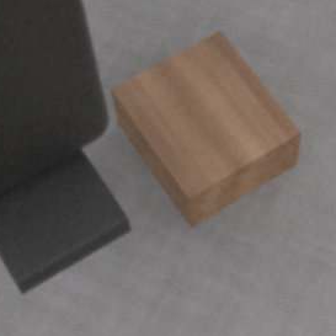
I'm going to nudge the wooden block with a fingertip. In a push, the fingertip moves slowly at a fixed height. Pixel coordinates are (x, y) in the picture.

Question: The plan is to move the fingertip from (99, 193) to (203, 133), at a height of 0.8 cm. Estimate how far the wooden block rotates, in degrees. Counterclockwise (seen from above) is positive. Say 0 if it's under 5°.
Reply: 0
